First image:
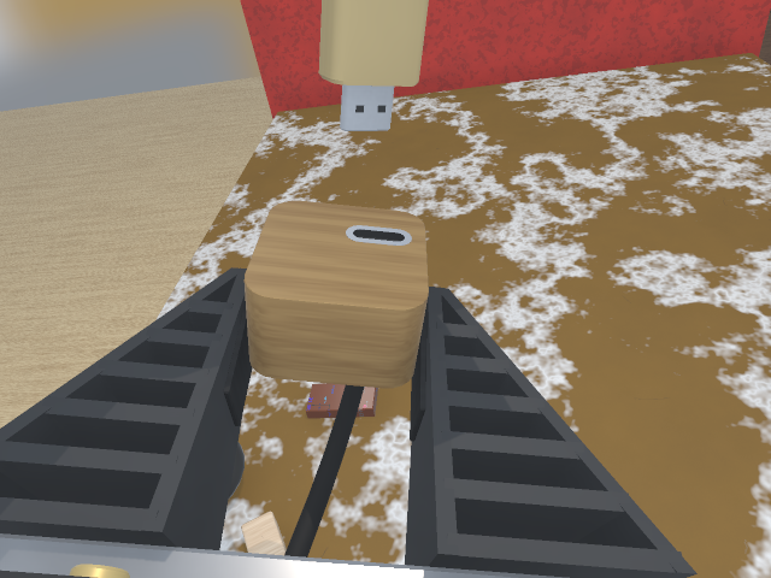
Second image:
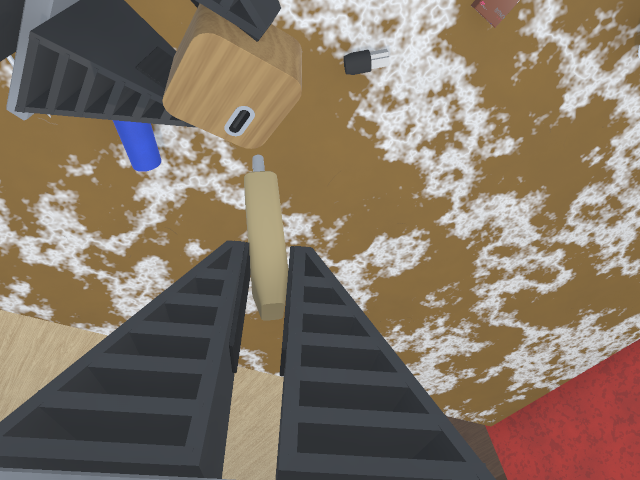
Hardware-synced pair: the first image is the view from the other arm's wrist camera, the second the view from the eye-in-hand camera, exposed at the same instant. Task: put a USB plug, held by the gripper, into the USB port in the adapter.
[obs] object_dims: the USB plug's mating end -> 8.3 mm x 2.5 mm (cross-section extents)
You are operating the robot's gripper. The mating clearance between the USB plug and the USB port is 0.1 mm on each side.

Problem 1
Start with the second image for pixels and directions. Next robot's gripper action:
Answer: Swing the USB plug's back end 8° left and 3° to the near side, pivoting on its tip. Turn it 29° clockwise, as seen from its back end. Move the USB plug 5.5 mm left and 1.7 mm to the far side. Then slide it straight in.
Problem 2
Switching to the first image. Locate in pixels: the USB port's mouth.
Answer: (378, 235)
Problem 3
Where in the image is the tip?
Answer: (365, 129)
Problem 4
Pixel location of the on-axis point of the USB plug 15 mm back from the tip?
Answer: (374, 21)
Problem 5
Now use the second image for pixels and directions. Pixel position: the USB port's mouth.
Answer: (239, 121)
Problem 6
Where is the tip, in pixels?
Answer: (257, 165)
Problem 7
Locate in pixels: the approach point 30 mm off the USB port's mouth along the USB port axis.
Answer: (228, 214)
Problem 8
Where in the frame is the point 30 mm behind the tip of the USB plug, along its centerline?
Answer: (269, 281)
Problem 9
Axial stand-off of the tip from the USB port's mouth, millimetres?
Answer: 16.0 mm
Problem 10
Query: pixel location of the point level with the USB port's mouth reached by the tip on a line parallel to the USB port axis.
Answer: (261, 119)
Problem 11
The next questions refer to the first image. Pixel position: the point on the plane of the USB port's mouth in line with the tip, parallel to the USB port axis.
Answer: (358, 219)
